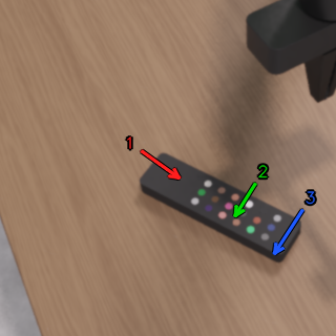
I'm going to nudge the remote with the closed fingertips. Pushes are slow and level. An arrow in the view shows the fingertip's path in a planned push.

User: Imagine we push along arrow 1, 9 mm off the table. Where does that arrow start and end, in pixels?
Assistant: From (142, 151) to (178, 177)

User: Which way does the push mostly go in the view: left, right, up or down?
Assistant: right

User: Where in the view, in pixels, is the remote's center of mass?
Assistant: (219, 205)

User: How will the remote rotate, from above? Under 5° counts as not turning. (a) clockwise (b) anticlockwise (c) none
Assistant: c
